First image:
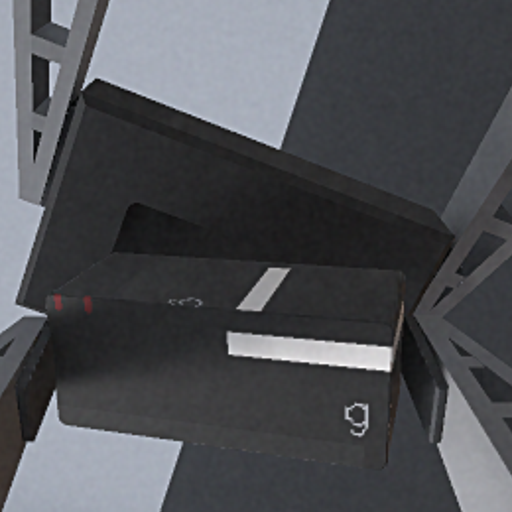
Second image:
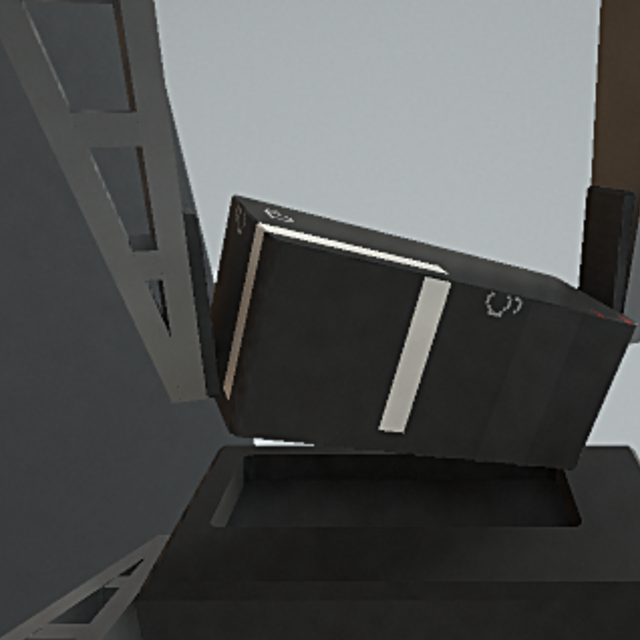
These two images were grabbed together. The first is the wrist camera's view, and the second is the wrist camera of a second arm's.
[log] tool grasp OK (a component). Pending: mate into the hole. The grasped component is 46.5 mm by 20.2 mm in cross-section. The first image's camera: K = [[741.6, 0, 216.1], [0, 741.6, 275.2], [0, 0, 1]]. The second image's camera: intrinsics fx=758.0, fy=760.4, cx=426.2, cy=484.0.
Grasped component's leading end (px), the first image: (249, 322)
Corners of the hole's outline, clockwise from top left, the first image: (130, 199), (394, 298), (341, 396), (91, 309)
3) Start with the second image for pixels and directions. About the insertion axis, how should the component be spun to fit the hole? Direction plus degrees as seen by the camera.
CW 23.8°
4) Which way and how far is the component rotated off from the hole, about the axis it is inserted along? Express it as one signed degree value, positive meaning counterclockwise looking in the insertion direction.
+23.8°
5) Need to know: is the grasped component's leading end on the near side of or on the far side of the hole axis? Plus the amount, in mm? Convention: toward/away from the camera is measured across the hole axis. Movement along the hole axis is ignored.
Near side, 2.3 mm
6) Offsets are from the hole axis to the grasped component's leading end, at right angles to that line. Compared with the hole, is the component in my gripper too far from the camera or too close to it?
It's too close to the camera.
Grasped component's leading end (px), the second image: (395, 419)
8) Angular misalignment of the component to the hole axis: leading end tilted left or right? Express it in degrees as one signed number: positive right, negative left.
-17.4
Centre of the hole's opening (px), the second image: (398, 487)
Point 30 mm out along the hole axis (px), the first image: (246, 399)
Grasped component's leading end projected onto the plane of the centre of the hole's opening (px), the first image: (247, 292)
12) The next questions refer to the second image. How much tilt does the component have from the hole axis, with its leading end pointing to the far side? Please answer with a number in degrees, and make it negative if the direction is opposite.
-1.4
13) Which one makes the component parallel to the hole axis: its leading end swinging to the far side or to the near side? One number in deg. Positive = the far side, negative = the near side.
1.4
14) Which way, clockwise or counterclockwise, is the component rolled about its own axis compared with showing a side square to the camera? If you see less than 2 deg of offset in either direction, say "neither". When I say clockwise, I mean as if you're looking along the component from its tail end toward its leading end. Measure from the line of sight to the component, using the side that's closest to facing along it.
Counterclockwise
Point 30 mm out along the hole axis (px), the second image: (394, 265)
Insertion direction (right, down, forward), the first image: [0.01, -0.39, 0.92]
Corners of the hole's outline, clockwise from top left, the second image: (243, 454), (558, 454), (584, 527), (207, 527)
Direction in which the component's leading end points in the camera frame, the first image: [0.30, -0.31, 0.90]
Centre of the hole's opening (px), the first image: (241, 303)
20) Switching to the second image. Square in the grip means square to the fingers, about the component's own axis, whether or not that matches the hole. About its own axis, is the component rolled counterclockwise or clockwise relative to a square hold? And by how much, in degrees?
Counterclockwise, 1.3 deg
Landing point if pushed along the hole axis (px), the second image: (396, 495)
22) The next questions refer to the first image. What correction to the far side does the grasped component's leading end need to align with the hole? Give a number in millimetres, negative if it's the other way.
2.0
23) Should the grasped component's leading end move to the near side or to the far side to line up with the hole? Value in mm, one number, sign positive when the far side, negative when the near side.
2.0
